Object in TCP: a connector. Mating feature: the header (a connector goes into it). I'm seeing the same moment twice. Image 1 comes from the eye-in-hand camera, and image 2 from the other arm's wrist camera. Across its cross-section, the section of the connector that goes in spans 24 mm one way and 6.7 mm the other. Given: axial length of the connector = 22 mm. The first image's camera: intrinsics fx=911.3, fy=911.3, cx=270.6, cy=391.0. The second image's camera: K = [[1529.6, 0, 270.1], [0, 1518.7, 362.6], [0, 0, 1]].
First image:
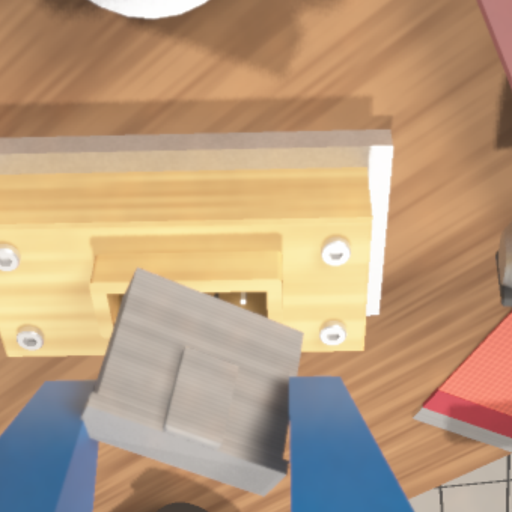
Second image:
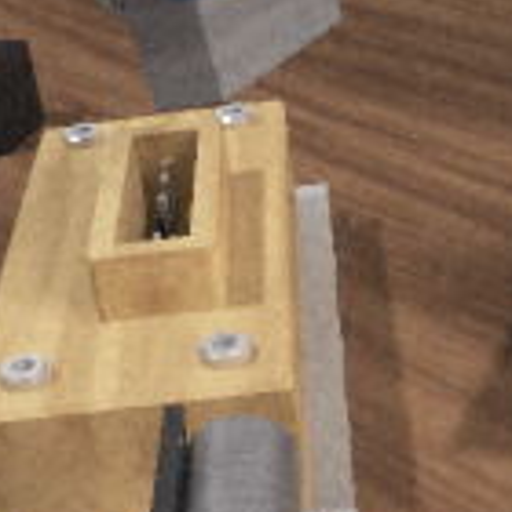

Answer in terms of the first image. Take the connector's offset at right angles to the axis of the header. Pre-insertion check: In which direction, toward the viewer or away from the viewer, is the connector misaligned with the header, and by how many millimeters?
Toward the viewer, 12 mm
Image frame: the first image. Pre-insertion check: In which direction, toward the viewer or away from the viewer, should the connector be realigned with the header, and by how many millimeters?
Away from the viewer, 12 mm
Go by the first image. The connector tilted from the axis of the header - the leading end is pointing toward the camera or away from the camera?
Toward
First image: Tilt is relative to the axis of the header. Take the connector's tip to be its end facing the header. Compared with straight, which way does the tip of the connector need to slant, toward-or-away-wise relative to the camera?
Away from the camera
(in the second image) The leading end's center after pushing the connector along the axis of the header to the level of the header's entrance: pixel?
[274, 192]
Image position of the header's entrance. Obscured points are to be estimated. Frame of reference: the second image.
[158, 182]
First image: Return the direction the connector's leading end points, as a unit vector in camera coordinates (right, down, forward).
[0.15, -0.82, 0.55]
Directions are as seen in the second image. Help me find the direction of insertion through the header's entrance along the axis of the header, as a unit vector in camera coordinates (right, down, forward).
[0.13, 0.84, 0.53]
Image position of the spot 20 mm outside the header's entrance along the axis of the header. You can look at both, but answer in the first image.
[179, 408]
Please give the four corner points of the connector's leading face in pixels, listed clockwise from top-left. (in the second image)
[157, 114], [281, 32], [343, 21], [224, 104]
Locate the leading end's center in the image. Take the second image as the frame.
[255, 65]
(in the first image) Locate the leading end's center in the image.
[214, 312]
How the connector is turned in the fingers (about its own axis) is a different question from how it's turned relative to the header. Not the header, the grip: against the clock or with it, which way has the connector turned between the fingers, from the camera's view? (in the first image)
with
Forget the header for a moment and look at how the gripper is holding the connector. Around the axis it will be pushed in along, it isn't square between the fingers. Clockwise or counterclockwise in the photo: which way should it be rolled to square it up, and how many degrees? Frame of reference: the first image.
counterclockwise, 25 degrees
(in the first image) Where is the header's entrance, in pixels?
[188, 309]
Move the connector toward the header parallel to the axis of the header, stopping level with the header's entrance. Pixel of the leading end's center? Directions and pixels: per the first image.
[218, 252]
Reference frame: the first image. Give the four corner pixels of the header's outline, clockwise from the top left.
[106, 294], [266, 291], [268, 324], [113, 327]
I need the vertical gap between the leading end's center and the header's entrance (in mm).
13 mm
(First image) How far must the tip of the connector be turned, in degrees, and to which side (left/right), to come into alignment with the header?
8 degrees, left
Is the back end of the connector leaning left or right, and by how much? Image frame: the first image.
Left, 8°
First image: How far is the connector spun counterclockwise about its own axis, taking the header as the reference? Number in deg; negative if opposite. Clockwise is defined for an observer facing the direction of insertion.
-25
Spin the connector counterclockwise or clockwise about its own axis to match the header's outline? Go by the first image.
Counterclockwise
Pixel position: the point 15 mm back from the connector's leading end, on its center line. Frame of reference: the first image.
[192, 404]
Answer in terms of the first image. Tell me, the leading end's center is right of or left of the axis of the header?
Right
